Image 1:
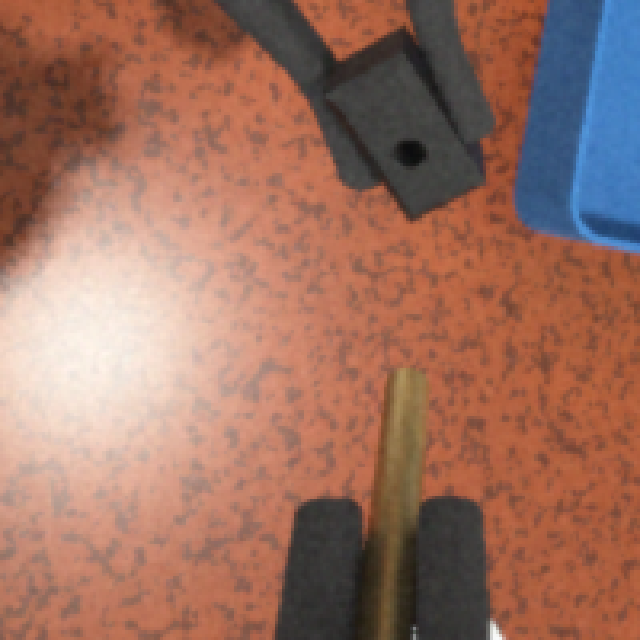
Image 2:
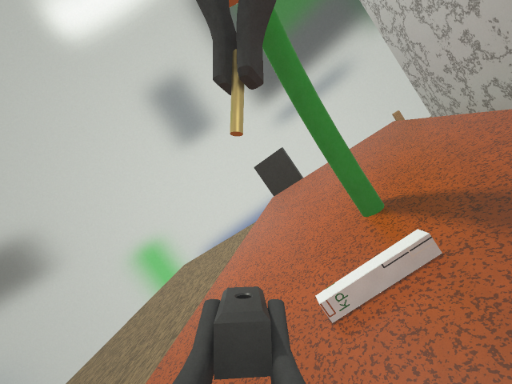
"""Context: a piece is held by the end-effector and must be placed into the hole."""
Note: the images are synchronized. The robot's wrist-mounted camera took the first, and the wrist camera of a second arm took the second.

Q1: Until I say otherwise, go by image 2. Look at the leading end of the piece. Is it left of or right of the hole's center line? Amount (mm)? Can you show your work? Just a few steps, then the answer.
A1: Tip at (236, 134), hole at (243, 295)
Gap along the axis ≈ 57.7 mm
Pushed straight in, it lands at (239, 296)
Its miss has a component of 4.5 px left
Scale that way ≈ 2.92 px/mm
Offset = 4.5 / 2.92 = 1.5 mm
Answer: Left, 1.5 mm
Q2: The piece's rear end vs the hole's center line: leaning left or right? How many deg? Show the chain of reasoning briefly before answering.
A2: Tip at (236, 134)
20 mm back along its center line: (237, 83)
If it were straight, that would be at (235, 83)
The difference has a component of 2.3 px right
At about 2.62 px/mm, that's 2.3 / 2.62 = 0.9 mm
Its rear end leans asin(0.9 / 20) = 3° that way, so its tip points left
Answer: Right, 3°
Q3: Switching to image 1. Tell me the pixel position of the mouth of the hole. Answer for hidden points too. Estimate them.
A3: (410, 155)
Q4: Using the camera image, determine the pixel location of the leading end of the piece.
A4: (407, 386)
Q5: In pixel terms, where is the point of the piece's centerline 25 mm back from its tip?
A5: (388, 594)
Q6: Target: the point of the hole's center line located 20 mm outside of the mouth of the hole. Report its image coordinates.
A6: (406, 217)
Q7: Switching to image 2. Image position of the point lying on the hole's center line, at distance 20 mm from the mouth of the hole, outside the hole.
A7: (242, 236)
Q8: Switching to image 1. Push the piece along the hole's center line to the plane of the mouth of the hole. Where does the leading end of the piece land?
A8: (416, 149)
